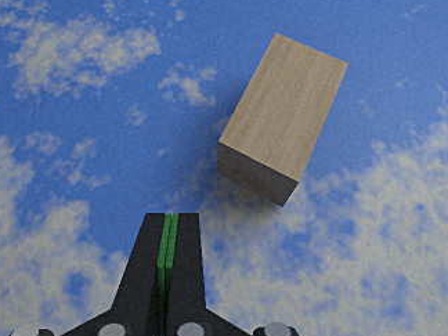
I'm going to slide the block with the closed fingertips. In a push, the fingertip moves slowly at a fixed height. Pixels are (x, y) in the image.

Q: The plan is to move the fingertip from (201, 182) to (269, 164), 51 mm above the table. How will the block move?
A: It slides, and turns counterclockwise by about 15° (seen from above).
